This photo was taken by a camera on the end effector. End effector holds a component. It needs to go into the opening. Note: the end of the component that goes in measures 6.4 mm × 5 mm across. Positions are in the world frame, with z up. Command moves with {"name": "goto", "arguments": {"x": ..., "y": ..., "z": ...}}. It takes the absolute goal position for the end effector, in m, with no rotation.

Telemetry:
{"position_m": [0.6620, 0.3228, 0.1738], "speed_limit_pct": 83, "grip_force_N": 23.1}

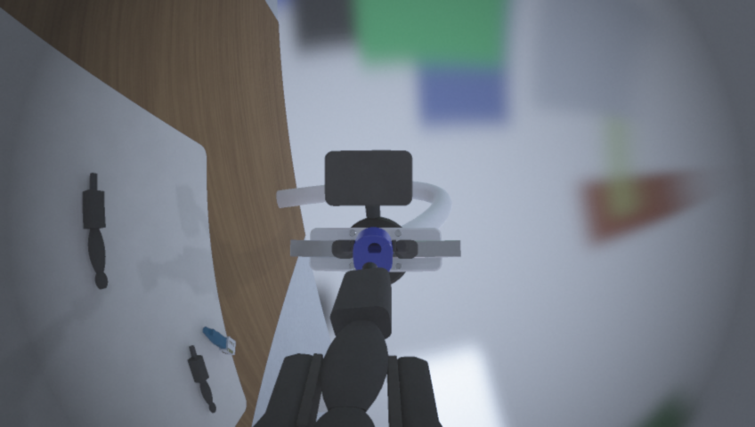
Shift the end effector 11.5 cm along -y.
{"name": "goto", "arguments": {"x": 0.6620, "y": 0.2078, "z": 0.1738}}
